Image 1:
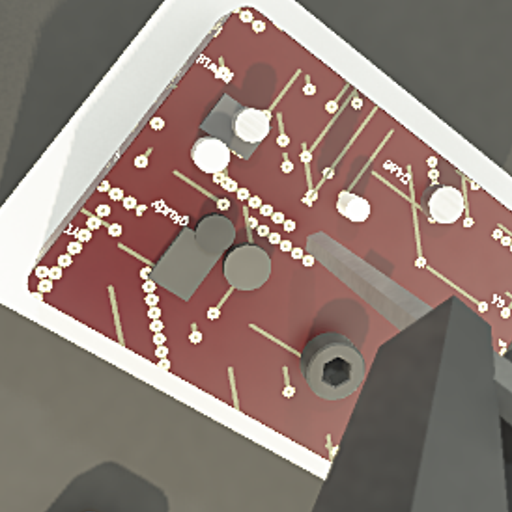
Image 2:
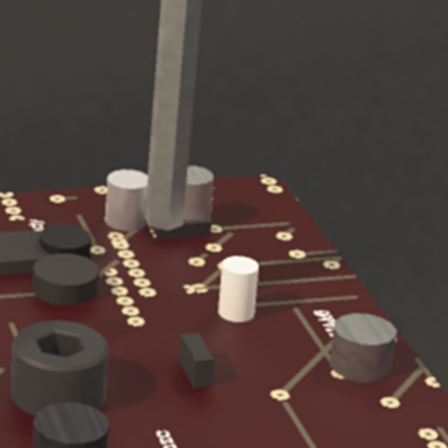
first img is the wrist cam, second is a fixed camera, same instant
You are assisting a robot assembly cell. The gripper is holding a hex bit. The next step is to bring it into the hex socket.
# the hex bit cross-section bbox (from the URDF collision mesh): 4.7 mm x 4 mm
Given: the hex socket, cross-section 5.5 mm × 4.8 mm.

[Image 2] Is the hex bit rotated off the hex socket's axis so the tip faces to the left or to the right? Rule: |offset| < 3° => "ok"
ok
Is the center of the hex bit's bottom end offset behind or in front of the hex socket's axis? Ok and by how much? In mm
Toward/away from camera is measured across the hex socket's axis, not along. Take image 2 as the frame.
21.7 mm behind
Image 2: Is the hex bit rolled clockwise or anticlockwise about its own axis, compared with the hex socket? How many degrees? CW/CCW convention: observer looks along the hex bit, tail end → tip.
4° clockwise
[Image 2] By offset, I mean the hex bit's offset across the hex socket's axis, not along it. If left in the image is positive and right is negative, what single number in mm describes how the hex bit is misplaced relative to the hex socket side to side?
-10.9 mm
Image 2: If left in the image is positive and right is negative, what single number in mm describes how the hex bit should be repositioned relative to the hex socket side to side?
+10.9 mm
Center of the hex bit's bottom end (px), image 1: (318, 244)
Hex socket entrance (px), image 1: (337, 372)
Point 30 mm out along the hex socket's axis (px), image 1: (387, 441)
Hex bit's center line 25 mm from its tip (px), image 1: (359, 276)
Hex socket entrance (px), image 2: (60, 343)
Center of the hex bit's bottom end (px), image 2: (163, 223)
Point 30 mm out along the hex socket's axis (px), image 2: (70, 93)
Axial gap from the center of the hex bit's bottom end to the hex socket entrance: 4.4 mm
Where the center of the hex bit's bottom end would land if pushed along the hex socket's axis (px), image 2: (161, 255)
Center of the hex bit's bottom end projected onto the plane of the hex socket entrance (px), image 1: (312, 239)
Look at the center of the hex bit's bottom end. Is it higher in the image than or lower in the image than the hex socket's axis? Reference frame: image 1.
Higher
